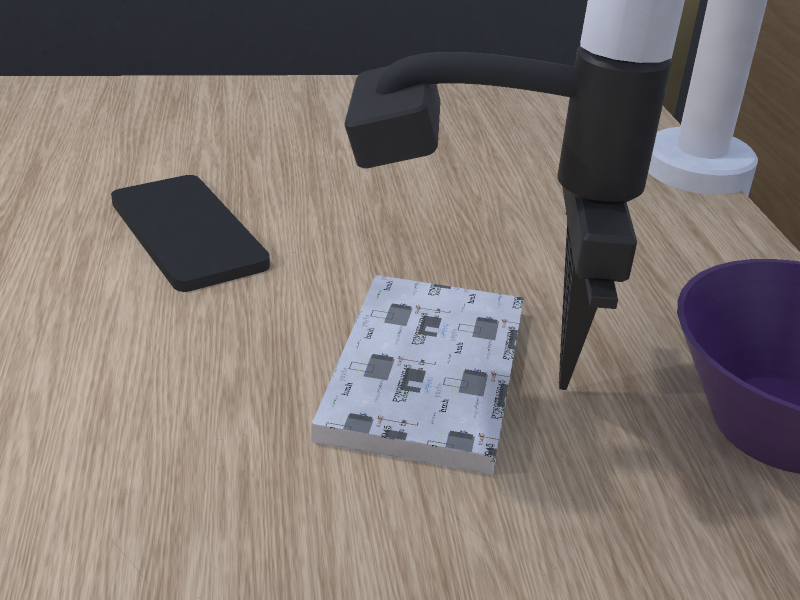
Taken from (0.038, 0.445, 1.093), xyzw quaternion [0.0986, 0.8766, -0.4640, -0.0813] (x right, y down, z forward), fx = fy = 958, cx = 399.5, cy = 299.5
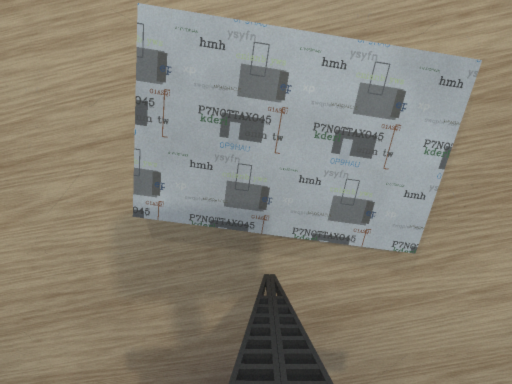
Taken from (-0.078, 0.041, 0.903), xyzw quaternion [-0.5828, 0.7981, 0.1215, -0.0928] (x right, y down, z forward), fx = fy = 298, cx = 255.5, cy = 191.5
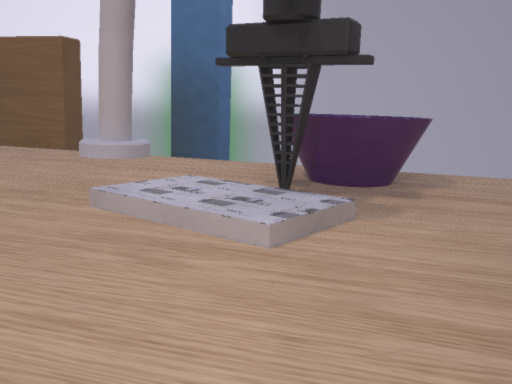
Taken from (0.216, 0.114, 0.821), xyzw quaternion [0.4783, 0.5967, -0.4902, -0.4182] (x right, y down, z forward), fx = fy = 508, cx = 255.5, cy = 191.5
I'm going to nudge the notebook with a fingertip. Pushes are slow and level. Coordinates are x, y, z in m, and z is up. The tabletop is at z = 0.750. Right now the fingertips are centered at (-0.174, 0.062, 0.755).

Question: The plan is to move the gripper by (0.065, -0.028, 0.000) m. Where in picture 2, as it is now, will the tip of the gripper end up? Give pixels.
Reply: (285, 154)

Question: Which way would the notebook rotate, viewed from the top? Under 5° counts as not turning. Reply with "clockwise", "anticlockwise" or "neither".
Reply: neither

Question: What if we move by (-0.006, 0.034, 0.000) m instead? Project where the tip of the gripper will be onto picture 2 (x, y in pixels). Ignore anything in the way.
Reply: (217, 300)

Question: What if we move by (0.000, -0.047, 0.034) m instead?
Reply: (373, 291)
